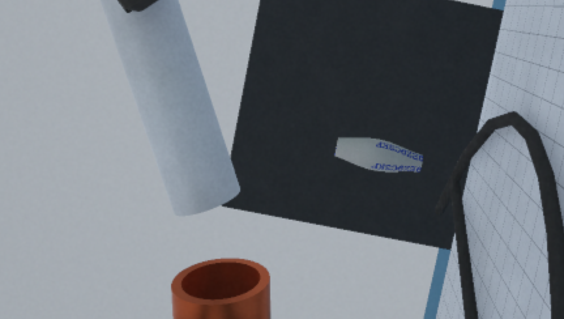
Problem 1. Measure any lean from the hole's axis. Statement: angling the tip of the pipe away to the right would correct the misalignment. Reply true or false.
false

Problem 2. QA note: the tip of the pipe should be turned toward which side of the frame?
Left

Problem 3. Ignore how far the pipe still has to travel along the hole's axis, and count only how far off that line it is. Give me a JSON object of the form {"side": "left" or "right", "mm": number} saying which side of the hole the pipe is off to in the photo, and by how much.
{"side": "left", "mm": 2.0}

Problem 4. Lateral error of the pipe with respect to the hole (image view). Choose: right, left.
Left

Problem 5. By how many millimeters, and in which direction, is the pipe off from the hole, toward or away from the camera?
17.5 mm away from the camera

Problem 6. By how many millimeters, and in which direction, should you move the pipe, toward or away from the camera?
17.5 mm toward the camera

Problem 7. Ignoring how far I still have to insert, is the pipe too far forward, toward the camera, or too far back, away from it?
It's too far back.

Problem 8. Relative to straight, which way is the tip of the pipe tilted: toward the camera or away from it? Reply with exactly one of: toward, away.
toward

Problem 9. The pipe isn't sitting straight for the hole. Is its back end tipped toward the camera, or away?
Away

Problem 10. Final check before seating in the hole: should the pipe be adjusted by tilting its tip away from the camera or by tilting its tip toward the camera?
It should be adjusted by tilting its tip 4° away from the camera.
